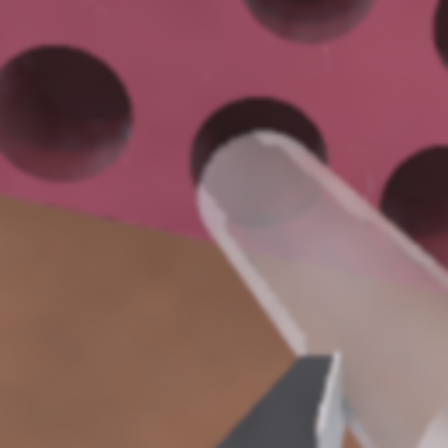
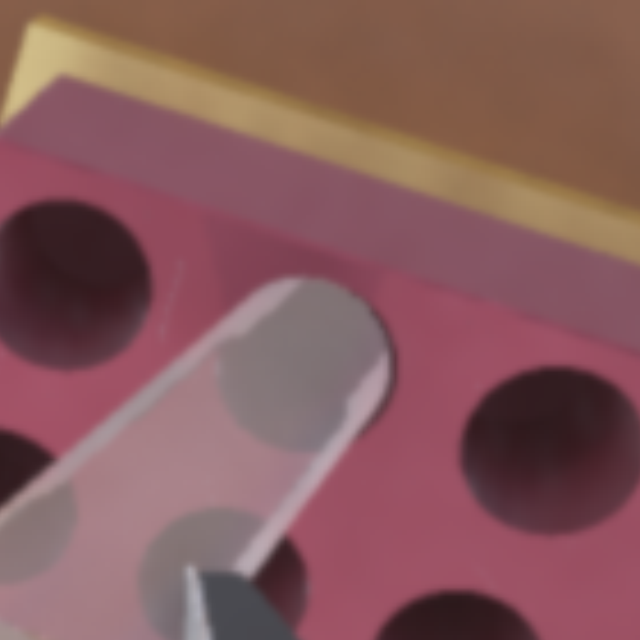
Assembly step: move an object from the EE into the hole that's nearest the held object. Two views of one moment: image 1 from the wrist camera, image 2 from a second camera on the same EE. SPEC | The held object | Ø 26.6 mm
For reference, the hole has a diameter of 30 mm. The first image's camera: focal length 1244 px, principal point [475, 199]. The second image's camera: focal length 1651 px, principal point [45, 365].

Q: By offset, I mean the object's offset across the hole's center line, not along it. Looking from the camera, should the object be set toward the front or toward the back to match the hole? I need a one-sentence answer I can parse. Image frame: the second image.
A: It should be set toward the back.
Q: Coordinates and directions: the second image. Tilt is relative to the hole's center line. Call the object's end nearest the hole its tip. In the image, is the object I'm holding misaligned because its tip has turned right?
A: Yes
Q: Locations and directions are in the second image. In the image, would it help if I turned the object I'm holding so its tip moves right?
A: No
